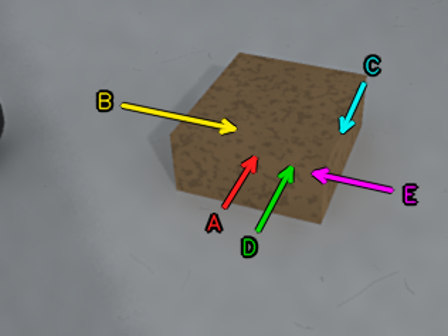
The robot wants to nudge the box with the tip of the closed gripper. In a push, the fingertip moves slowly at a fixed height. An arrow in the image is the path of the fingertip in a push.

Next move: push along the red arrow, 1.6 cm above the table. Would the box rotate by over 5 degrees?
No.

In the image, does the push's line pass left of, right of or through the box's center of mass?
Through it

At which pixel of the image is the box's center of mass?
(276, 130)
